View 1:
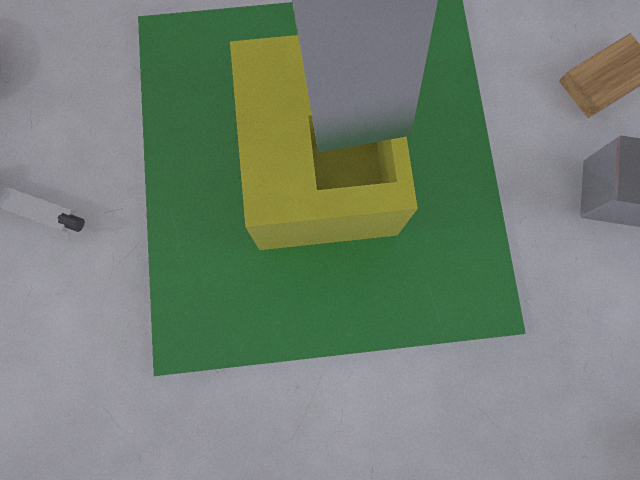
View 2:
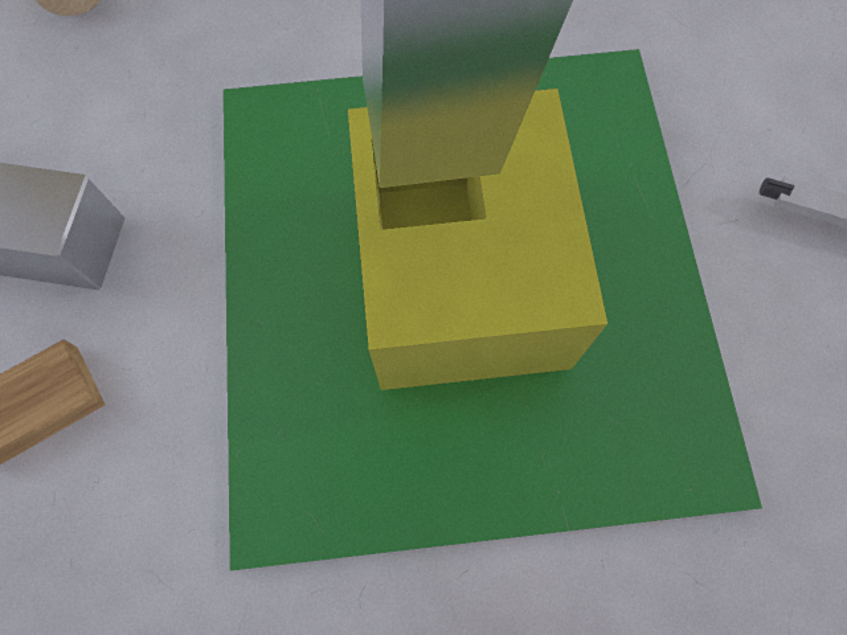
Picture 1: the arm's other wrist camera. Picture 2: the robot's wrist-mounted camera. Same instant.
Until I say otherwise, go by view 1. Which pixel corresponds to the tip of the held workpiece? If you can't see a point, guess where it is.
[356, 105]
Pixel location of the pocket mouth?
[352, 148]
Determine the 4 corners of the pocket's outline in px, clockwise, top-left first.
[308, 115], [386, 107], [397, 181], [316, 190]
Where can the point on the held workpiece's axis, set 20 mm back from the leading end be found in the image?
[355, 65]
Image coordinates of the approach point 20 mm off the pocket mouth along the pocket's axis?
[356, 125]
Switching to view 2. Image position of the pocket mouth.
[427, 177]
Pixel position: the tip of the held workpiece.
[430, 127]
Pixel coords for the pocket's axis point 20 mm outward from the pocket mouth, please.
[427, 136]
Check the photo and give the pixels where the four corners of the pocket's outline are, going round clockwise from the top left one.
[371, 138], [472, 128], [486, 218], [380, 229]
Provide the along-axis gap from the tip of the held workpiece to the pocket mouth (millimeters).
28 mm
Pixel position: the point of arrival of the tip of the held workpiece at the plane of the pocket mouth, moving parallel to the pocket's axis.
[430, 187]
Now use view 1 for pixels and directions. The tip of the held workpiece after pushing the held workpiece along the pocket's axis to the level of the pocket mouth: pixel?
[350, 140]
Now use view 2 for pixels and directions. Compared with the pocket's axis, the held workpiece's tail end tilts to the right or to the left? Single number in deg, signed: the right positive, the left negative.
5
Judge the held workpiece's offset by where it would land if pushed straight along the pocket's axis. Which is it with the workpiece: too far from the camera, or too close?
Too close to the camera, 3 mm.
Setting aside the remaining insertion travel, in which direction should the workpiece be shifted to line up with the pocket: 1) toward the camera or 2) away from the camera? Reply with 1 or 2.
2
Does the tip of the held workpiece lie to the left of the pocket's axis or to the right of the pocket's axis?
right
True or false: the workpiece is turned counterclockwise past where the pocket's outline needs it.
True
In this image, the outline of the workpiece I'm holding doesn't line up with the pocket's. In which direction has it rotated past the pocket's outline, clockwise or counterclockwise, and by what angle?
Counterclockwise, 3°.
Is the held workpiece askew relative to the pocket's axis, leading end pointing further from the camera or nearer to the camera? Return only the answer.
further
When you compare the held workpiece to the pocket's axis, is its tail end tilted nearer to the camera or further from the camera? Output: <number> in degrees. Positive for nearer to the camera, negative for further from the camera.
6
